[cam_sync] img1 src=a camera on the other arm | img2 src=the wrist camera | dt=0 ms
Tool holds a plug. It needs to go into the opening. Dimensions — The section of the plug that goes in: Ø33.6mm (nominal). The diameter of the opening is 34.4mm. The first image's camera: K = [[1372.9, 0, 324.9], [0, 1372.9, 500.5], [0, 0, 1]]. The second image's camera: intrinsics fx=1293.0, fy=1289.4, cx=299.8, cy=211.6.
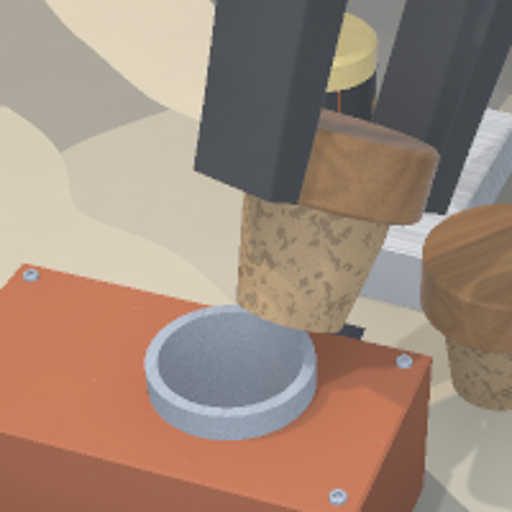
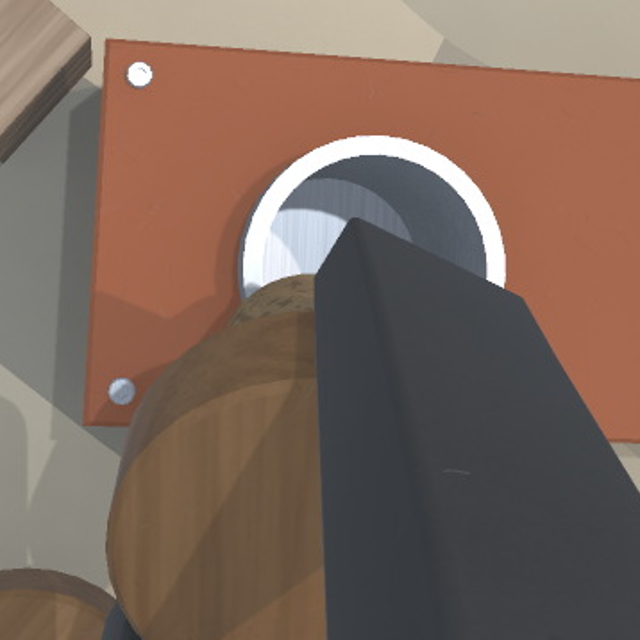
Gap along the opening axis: 6.4 mm
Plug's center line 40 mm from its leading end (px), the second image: (315, 533)
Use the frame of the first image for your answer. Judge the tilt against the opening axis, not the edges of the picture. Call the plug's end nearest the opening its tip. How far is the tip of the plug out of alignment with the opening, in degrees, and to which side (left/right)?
16.9 degrees, left
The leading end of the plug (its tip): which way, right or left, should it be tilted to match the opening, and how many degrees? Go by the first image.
Right, 16.9°
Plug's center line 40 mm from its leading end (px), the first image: (334, 145)
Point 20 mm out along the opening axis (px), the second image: (407, 266)
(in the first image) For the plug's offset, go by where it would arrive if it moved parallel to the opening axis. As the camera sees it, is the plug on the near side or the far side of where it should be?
the far side
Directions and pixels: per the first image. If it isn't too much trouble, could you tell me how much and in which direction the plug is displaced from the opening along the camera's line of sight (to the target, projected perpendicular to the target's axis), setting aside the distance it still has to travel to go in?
7.6 mm away from the camera
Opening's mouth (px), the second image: (376, 268)
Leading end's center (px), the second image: (312, 352)
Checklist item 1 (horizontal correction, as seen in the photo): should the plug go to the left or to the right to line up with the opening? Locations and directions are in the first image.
Left
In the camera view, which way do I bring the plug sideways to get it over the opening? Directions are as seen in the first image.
To the left
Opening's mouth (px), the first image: (230, 358)
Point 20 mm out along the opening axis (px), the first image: (225, 290)
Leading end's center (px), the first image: (289, 313)
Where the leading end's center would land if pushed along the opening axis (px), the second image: (305, 350)
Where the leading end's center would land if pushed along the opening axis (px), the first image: (290, 334)
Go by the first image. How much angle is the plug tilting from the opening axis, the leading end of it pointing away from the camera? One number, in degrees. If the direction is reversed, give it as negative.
-24.3
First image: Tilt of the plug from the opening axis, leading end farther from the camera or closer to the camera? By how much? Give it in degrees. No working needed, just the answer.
Closer, 24.3 deg
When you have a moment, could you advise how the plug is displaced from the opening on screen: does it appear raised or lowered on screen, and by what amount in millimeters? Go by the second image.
Lowered, 12.2 mm
